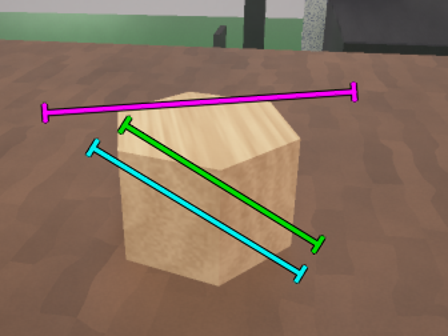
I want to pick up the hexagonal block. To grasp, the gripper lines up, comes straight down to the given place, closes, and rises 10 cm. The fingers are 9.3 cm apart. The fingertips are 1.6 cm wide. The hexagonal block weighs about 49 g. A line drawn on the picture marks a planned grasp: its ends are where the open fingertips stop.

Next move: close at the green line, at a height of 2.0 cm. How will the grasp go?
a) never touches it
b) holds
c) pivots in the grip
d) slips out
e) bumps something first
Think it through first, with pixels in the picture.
Open fingertips: (124, 124) and (318, 244)
Way in: clear.
The fingers overlap it by 1.6 cm from their tips.
Width at the pads: 5.0 cm
Once gripped, the pads press on it head-on.
Weight: about 49 g
Center of mass: (202, 176), 0.1 cm horizontally from the middle of where it's gripped
The pads can hold that.
Answer: b
